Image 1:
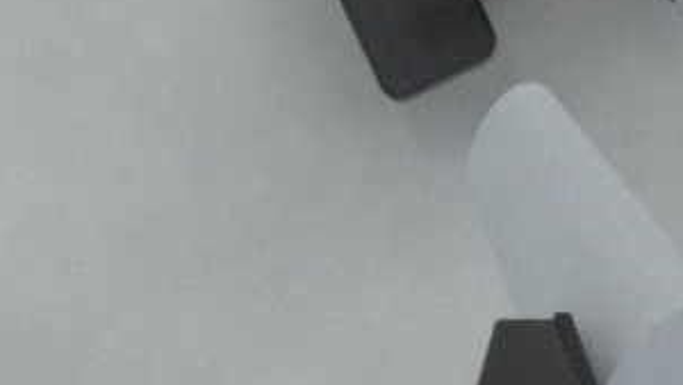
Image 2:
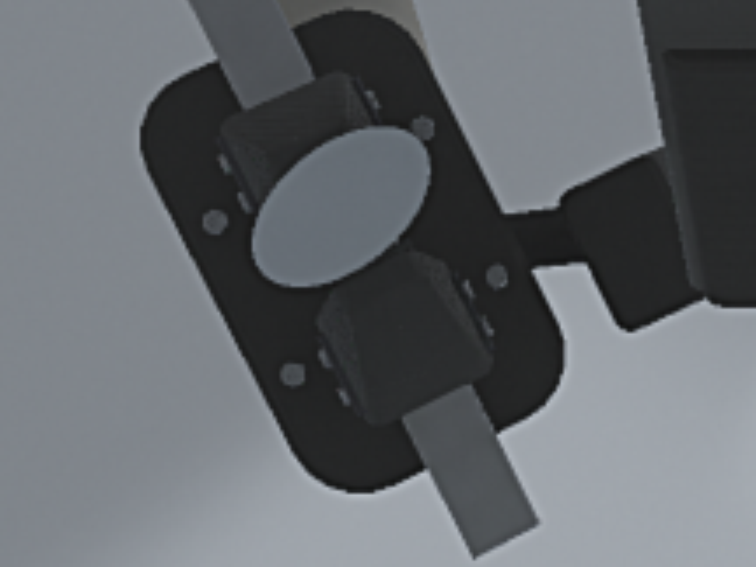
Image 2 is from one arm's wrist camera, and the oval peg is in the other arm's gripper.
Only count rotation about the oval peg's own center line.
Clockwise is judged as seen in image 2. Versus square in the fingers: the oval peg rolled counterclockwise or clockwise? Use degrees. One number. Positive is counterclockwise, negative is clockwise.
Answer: 15.7
